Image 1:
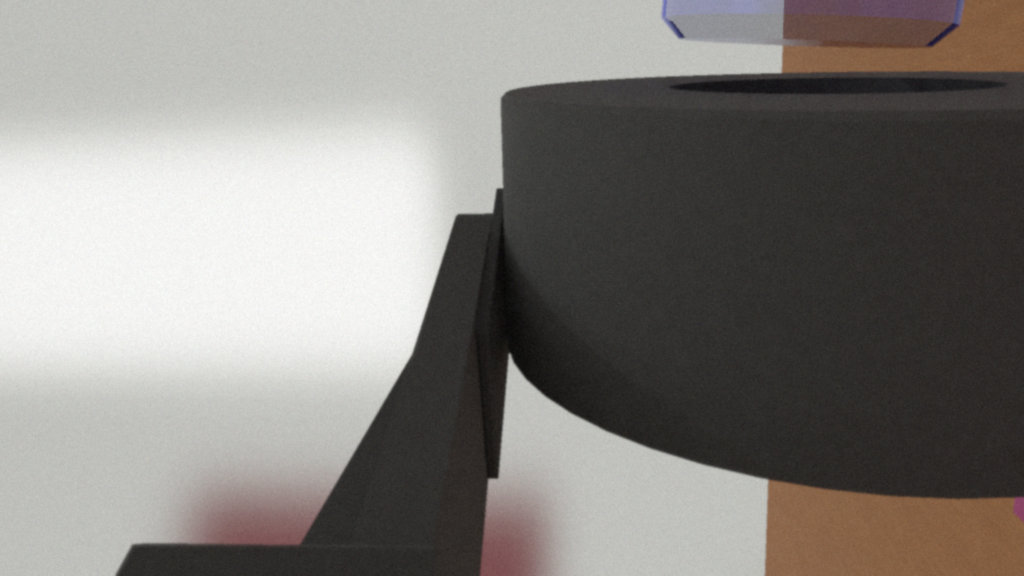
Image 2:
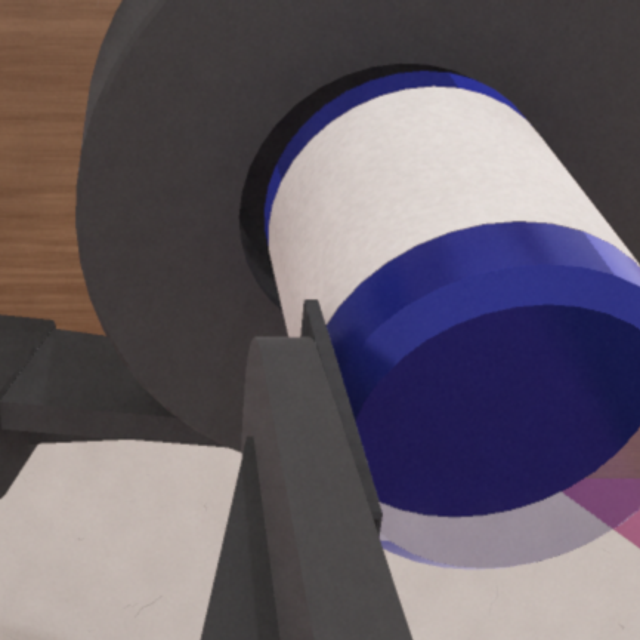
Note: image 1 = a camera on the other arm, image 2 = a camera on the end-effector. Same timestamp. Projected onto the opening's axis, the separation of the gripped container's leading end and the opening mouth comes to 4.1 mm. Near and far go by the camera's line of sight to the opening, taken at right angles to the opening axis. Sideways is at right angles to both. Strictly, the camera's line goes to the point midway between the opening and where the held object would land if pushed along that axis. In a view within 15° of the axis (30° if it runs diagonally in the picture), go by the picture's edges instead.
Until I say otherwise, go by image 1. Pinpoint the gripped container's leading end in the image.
(799,43)
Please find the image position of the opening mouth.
(827,84)
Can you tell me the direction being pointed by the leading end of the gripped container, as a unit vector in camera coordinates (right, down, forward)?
[-0.04, 0.96, 0.28]
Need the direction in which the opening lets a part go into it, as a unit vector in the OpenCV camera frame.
[0.03, 0.96, 0.29]
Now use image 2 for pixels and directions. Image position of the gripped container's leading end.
(398,198)
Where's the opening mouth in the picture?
(386,211)
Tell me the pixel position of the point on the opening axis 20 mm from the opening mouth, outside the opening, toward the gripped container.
(424,290)
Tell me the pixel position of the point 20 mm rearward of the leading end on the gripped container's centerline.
(441,291)
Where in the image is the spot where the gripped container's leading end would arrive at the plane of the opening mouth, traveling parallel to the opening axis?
(391,184)
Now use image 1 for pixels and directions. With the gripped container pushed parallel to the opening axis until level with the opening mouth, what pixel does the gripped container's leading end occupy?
(796,85)
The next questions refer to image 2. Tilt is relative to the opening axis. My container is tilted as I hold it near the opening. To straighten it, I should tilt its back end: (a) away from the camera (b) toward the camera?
b
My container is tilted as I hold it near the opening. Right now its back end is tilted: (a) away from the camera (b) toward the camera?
a
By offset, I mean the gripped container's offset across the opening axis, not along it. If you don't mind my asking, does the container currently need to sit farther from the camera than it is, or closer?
farther
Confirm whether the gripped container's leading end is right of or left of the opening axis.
Right
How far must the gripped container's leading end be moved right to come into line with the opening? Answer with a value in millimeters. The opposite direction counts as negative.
-1.7
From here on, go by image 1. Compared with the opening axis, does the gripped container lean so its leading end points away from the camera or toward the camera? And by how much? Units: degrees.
1.7° toward
